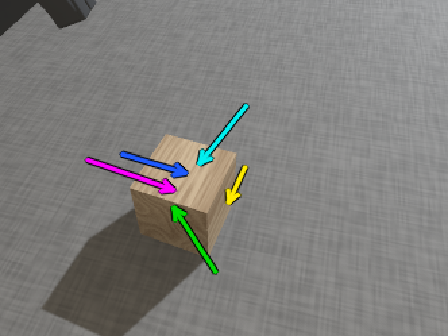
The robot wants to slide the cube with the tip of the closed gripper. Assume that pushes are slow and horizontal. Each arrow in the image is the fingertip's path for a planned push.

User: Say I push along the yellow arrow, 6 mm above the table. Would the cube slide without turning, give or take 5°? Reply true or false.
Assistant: false
